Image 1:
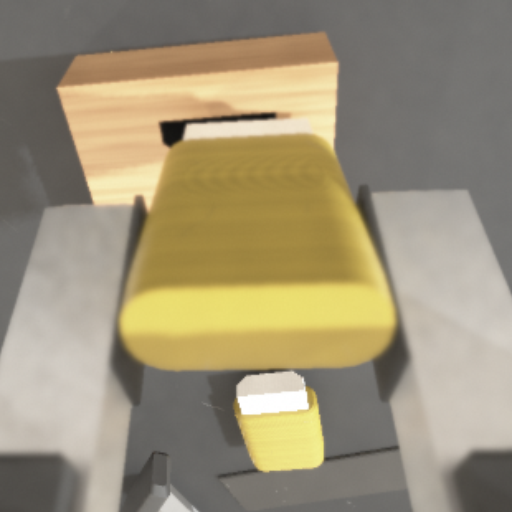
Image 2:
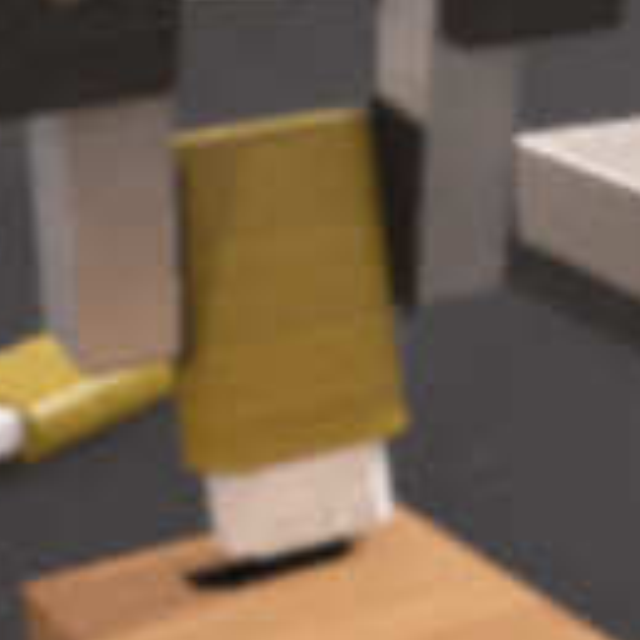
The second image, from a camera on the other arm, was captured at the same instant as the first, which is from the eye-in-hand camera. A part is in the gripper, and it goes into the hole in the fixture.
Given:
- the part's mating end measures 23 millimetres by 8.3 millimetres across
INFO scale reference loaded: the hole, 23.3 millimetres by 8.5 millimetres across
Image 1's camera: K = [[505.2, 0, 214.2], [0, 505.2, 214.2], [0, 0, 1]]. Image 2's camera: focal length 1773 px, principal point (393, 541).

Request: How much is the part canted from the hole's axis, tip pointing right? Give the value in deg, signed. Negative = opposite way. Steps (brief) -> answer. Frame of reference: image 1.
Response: Tip at (247, 141)
50 mm back along its center line: (254, 316)
If it were straight, that would be at (261, 359)
The difference has a component of 6.9 px left
At about 8.75 px/mm, that's 6.9 / 8.75 = 0.8 mm
Its tail end leans asin(0.8 / 50) = 1° that way, so its tip points right
Answer: 1
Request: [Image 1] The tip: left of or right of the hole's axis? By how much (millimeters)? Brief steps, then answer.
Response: Tip at (247, 141), hole at (219, 135)
Gap along the axis ≈ 2.8 mm
Pushed straight in, it lands at (247, 133)
Its miss has a component of 28.2 px right
Scale that way ≈ 5.0 px/mm
Offset = 28.2 / 5.0 = 5.6 mm
Answer: Right, 5.6 mm
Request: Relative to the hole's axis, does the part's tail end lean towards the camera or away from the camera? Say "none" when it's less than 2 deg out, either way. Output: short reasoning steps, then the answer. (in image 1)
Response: If it were straight, the part would be seen about 31° from end-on
It's seen about 23° from end-on
Its tail end leans 31 - 23 = 8° towards the camera, so its tip points away from the camera
Answer: Towards
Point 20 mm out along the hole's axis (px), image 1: (217, 195)
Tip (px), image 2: (310, 534)
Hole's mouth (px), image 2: (273, 564)
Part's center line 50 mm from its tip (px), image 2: (255, 144)
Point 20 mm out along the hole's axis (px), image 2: (261, 419)
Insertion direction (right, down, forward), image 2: [0.04, 0.91, 0.42]
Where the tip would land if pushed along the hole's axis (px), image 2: (312, 553)
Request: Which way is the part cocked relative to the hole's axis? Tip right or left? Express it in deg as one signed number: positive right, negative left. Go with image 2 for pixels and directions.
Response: 4
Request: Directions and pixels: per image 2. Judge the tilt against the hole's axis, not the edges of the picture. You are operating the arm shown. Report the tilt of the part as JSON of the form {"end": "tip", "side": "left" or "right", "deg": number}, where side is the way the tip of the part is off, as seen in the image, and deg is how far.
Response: {"end": "tip", "side": "right", "deg": 4}
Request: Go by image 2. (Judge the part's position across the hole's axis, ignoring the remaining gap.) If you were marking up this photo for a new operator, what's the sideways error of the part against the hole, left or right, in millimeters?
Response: Right, 5.1 mm
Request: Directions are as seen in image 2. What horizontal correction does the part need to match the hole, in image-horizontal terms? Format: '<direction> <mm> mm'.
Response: left 5.1 mm
